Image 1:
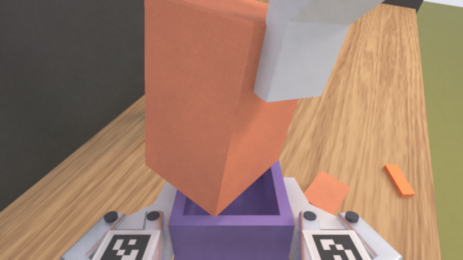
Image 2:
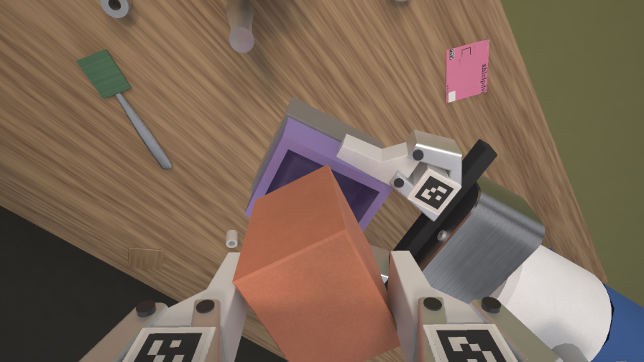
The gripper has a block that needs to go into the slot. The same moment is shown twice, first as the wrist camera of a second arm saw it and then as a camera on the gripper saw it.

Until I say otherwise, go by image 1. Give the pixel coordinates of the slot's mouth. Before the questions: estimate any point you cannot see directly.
(231, 173)
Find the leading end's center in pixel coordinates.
(216, 163)
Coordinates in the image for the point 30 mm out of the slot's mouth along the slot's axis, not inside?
(231, 115)
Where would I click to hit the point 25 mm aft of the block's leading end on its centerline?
(226, 112)
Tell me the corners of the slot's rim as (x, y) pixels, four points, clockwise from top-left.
(196, 144), (266, 144), (280, 215), (182, 215)
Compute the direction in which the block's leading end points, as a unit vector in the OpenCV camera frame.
[-0.17, 0.84, 0.52]
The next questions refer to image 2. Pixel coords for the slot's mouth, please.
(316, 202)
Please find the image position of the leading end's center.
(314, 223)
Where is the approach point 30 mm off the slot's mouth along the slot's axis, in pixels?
(315, 241)
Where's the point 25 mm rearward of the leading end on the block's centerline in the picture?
(317, 251)
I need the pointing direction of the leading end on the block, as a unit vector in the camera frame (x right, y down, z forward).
[-0.06, -0.34, 0.94]
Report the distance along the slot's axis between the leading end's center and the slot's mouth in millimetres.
7.7 mm
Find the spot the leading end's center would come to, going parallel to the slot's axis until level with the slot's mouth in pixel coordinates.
(315, 213)
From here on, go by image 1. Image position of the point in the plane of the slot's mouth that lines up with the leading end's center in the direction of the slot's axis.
(217, 177)
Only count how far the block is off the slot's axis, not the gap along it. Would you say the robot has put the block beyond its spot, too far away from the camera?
No
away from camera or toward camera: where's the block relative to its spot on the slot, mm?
toward camera, 2.0 mm
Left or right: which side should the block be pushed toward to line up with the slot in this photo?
right
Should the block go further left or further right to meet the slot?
right
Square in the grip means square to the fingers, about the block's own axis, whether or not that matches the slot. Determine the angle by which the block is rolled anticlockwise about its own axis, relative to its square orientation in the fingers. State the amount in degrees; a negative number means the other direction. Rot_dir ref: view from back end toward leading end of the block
26.0
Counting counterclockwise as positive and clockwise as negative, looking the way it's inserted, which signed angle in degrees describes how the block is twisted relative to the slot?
-36.9°
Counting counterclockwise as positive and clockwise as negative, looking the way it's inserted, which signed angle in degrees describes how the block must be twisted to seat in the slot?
36.9°
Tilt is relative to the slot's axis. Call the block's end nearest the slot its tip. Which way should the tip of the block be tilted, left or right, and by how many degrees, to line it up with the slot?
Right, 9.8 degrees
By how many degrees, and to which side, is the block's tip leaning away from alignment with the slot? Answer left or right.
9.8 degrees, left
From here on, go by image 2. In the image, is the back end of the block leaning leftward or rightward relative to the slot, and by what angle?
Rightward, 4.0°
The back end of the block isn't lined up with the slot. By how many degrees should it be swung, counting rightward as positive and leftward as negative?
-4.0°
